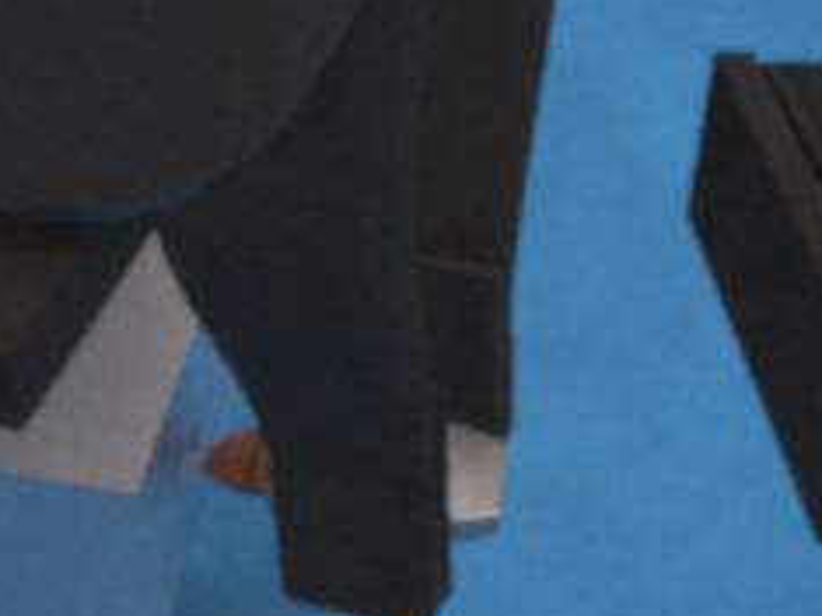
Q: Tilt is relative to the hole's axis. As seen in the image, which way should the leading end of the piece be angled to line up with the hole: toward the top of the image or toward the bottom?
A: top
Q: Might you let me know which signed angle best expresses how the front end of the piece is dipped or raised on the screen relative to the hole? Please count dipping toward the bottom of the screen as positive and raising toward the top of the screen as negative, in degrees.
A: +4°
